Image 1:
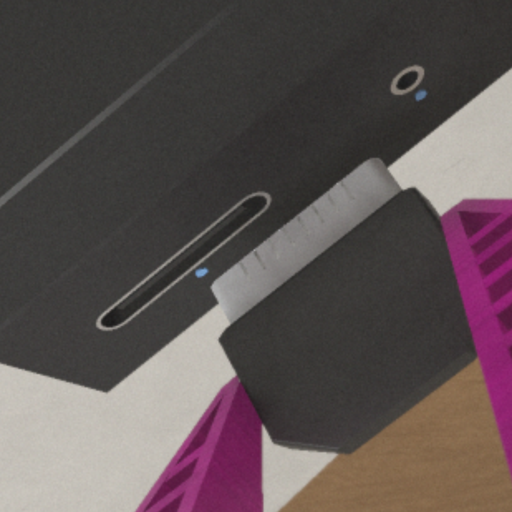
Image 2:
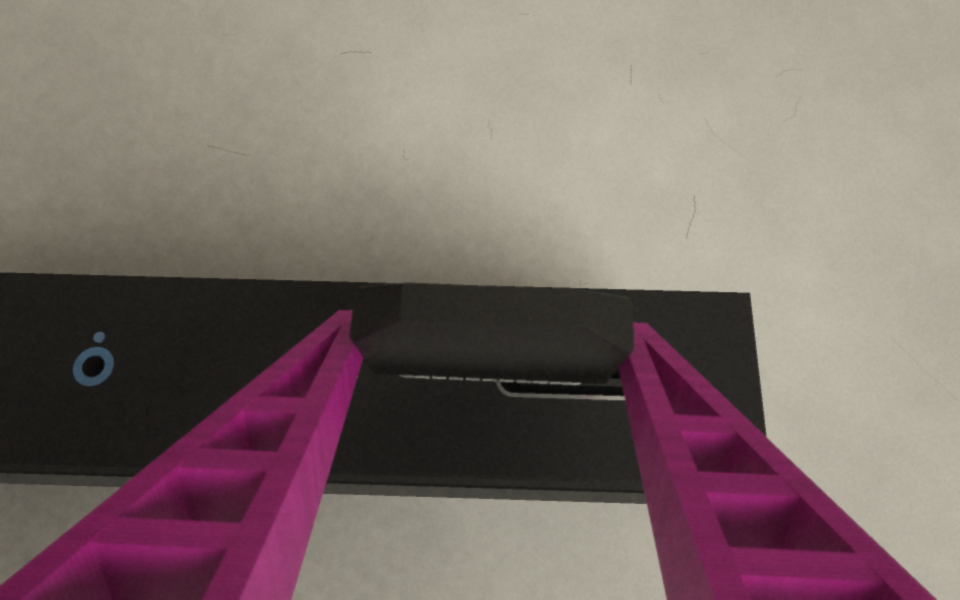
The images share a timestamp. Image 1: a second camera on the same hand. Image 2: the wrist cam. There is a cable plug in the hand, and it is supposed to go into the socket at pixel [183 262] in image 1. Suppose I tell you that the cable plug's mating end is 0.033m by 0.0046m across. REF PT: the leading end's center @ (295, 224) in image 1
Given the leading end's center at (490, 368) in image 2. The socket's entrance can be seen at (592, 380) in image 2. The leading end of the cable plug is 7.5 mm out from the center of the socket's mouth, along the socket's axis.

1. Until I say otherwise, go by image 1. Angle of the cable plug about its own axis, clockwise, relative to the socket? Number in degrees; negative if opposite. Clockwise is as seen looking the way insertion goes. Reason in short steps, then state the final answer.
Across its leading end, its midline runs from (214, 288) to (378, 159)
Matched to the socket, that would run from (215, 289) to (377, 158)
So it's rolled about 1° clockwise
Answer: 1

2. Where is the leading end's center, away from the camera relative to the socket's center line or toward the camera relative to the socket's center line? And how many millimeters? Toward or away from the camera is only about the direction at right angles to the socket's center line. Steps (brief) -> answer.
Image 1: leading end at (295, 224), socket at (183, 262)
Image 2: leading end at (490, 368), socket at (592, 380)
Let g be the gap along the axis, d the offset away from image 1's camera, and s the offset to the right in image 1
s ≈ 18.0 mm
In image 1 it looks 3.3 mm out along the axis: 0.86 g + 0.51 d - 0.03 s = 3.3
In image 2 it looks -8.6 mm out along the axis: 0.27 g + 0.91 d - 0.32 s = -8.6
Solving: g = 7.7 mm, d = -5.4 mm
Answer: 5.4 mm toward

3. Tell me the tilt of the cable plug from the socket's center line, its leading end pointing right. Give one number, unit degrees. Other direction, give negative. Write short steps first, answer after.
Leading end at (295, 224)
30 mm back along its center line: (395, 385)
If it were straight, that would be at (395, 385)
The difference has a component of 0.0 px right
At about 7.22 px/mm, that's 0.0 / 7.22 = 0.0 mm
Its back end leans asin(0.0 / 30) = 0° that way
Answer: 0
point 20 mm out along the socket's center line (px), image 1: (238, 364)
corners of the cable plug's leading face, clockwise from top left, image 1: (207, 285), (372, 153), (383, 164), (221, 292)
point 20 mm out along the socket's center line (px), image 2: (613, 352)
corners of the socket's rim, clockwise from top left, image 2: (501, 363), (683, 369), (686, 398), (501, 392)
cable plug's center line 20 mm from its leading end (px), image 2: (491, 334)
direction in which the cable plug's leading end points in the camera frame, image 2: [0.00, 0.33, 0.94]
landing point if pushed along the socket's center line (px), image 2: (489, 377)
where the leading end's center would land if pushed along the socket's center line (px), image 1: (273, 189)

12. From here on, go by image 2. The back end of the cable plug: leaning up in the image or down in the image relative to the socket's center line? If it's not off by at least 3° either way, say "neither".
neither
